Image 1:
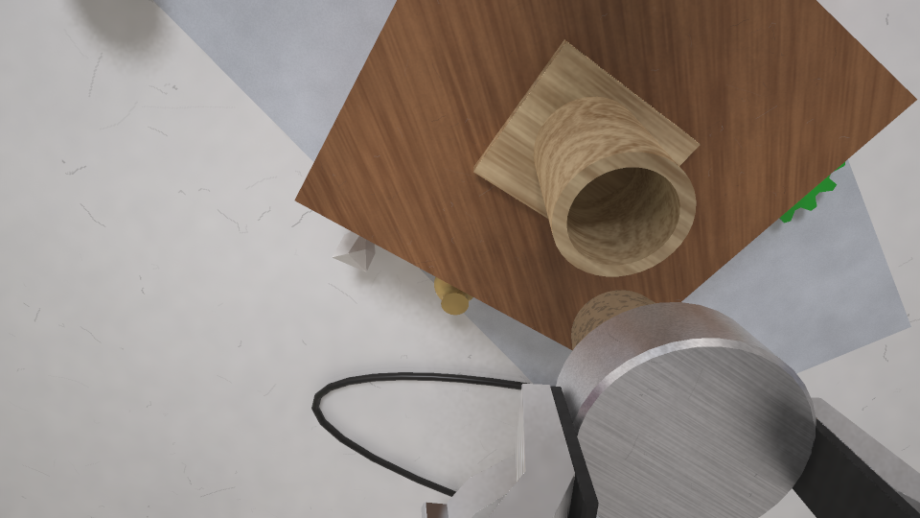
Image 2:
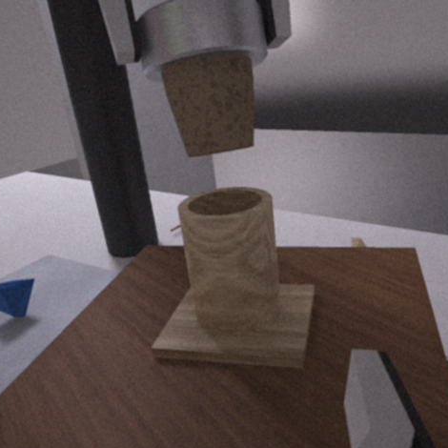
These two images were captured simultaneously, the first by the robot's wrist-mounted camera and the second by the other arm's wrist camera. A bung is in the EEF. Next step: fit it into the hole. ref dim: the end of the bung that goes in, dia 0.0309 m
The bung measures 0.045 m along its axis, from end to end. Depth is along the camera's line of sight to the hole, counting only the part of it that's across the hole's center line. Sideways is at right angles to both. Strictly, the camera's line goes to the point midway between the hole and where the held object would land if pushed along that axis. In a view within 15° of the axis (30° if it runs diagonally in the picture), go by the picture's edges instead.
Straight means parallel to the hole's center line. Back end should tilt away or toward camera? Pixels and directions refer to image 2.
toward

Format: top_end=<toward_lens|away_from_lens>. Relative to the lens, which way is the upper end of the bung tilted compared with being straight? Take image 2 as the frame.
top_end=away_from_lens

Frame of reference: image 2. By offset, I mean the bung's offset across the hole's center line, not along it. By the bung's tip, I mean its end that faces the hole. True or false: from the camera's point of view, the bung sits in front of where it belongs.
True

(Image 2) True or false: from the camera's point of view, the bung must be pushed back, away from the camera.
True

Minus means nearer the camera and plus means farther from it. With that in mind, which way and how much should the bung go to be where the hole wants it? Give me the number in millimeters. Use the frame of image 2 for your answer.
+20 mm

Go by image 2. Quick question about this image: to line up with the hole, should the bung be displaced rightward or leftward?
It should be displaced leftward.

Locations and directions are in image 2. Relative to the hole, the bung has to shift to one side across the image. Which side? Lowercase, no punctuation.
left

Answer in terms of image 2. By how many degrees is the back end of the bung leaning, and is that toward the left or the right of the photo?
3°, toward the left.

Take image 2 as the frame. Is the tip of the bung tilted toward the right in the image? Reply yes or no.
yes
